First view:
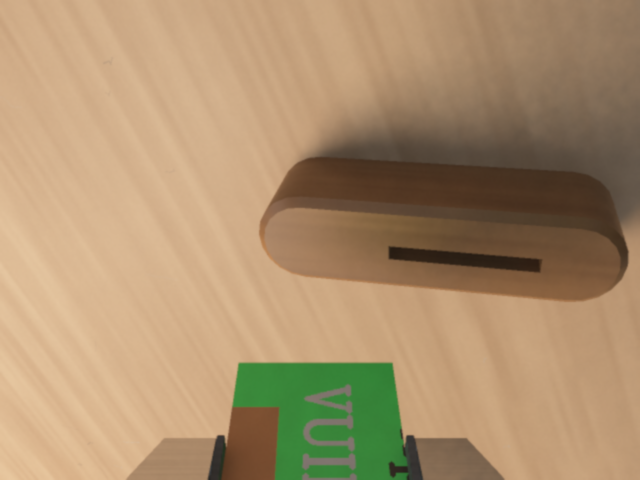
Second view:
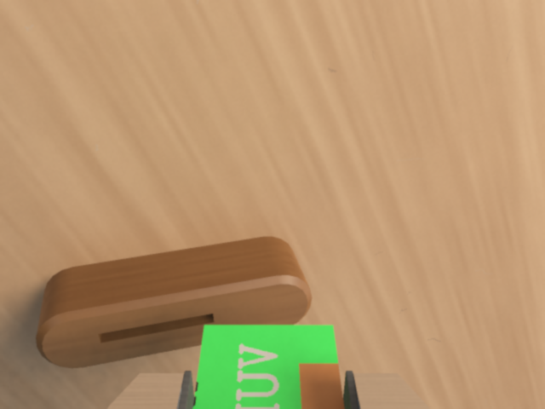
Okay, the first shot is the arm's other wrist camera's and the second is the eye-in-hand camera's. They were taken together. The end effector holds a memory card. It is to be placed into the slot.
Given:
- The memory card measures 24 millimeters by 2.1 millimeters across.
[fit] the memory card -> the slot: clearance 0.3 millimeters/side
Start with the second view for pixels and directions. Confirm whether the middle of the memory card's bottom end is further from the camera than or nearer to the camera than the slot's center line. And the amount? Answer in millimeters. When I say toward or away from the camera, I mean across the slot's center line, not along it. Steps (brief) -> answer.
The second view: leading end at (268, 328), slot at (157, 328)
The first view: leading end at (315, 366), slot at (463, 259)
Let g be the gap along the axis, d the offset away from the second view's camera, and s the offset to the right in the second view
s ≈ 21.7 mm
In the second view it looks 2.5 mm out along the axis: 0.67 g + 0.74 d - 0.09 s = 2.5
In the first view it looks 18.5 mm out along the axis: 0.55 g - 0.84 d + 0.02 s = 18.5
Solving: g = 17.6 mm, d = -10.0 mm
Final answer: nearer, 10.0 mm
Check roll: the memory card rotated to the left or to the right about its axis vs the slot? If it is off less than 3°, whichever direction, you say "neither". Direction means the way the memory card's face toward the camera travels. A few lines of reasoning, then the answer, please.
Across its leading end, its midline runs from (204, 328) to (332, 328)
Matched to the slot, that would run from (204, 330) to (332, 326)
So it's rolled about 2° to the right
Final answer: neither
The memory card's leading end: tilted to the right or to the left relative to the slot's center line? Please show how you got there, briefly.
Leading end at (268, 328)
10 mm back along its center line: (268, 369)
If it were straight, that would be at (281, 367)
The difference has a component of 12.6 px to the left
At about 5.77 px/mm, that's 12.6 / 5.77 = 2.2 mm
Its tail end leans asin(2.2 / 10) = 13° that way, so its leading end points to the right
Final answer: right
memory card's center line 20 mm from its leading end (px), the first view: (315, 471)
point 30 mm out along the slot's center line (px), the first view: (454, 388)
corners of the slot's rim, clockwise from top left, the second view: (98, 334), (213, 313), (214, 322), (100, 343)
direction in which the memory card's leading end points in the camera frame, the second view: [0.00, -0.52, 0.85]
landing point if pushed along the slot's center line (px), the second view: (250, 272)
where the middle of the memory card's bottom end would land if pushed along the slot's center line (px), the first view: (337, 299)
